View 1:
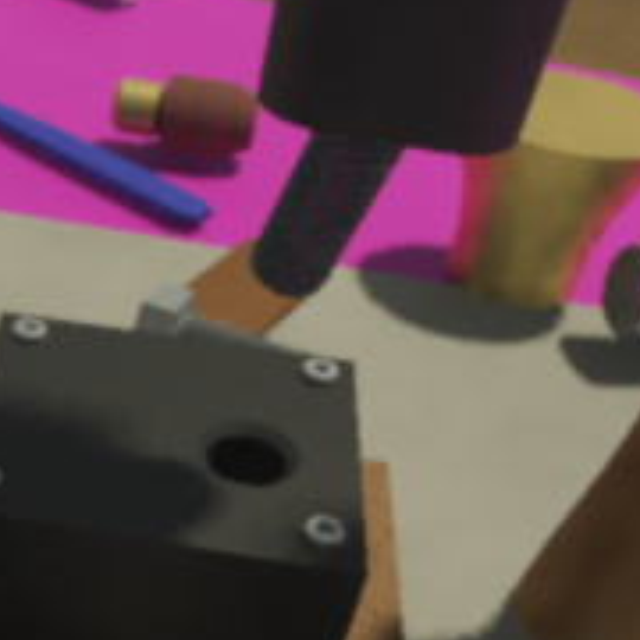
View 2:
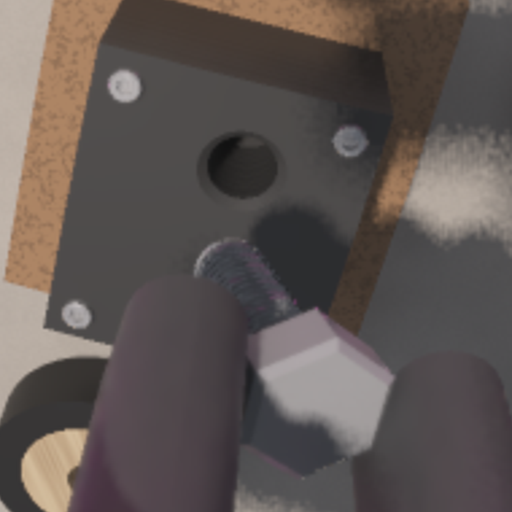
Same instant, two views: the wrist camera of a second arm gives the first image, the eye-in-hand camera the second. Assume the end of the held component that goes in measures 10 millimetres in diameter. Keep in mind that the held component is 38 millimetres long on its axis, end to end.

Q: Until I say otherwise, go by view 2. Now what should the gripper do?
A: Swing the held component's rear end 17.4 deg left and 9.0 deg away from the camera, pivoting on its tip. Then slide it straight in.
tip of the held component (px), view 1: [286, 269]
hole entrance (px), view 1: [248, 452]
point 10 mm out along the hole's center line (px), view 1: [261, 393]
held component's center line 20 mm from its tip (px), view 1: [354, 145]
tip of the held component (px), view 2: [228, 270]
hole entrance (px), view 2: [241, 172]
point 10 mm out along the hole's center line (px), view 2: [238, 202]
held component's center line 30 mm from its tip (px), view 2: [297, 381]
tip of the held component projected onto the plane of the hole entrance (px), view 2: [240, 173]
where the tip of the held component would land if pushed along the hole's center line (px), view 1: [245, 451]
